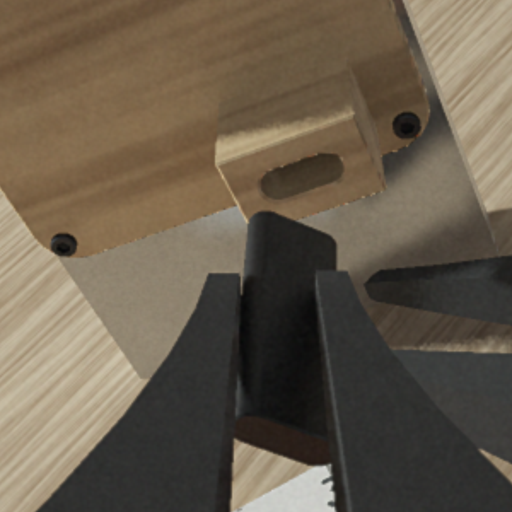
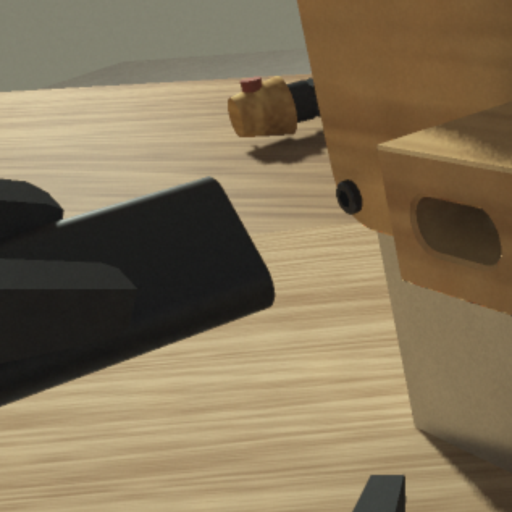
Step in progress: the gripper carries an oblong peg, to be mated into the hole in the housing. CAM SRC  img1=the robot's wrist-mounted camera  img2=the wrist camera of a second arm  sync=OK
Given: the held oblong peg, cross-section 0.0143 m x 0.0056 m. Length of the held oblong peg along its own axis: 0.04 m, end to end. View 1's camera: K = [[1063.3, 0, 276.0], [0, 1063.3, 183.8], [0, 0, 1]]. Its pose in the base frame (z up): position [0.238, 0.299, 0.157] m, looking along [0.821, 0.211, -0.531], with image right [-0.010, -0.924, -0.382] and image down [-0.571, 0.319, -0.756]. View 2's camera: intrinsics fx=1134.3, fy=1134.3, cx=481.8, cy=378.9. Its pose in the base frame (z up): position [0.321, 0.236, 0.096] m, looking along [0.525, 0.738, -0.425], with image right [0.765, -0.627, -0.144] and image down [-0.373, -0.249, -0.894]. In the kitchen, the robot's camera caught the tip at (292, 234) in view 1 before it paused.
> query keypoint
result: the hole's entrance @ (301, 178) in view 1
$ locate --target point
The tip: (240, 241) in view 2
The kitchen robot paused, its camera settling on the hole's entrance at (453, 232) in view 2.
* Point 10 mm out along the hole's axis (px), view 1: (303, 212)
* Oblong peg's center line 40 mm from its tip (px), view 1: (284, 441)
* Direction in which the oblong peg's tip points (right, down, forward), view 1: [0.04, -0.59, 0.81]
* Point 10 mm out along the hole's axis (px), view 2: (379, 261)
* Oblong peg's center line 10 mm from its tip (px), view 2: (142, 273)
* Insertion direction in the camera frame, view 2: [0.77, -0.37, 0.52]
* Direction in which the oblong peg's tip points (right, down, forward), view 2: [0.80, -0.36, 0.49]
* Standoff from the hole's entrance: 25.1 mm
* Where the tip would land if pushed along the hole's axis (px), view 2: (446, 168)
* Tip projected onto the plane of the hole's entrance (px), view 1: (289, 144)

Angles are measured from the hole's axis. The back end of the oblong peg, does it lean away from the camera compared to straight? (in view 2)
Yes

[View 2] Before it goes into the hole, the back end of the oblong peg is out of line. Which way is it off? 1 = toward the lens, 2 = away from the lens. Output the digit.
2

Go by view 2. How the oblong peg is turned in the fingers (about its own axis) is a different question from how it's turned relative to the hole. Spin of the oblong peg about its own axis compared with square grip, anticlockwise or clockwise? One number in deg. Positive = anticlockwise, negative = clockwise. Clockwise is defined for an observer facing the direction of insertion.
-27

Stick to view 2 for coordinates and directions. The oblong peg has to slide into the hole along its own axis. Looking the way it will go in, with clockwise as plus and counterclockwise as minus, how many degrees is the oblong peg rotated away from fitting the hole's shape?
+48°

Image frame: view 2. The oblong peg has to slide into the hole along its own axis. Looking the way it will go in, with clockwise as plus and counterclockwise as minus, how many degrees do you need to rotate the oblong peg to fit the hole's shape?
-48°

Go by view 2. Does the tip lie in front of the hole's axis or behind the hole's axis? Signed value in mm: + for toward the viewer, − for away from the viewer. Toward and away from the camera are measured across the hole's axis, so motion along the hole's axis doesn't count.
3.0

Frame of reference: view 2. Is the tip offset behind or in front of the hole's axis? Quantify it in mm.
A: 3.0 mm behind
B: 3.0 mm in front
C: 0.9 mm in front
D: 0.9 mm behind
B

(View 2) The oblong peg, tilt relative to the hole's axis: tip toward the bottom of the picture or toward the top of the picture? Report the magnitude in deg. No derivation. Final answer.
Down, 1°

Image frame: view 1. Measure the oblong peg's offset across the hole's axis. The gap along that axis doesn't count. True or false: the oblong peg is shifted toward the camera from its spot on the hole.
True
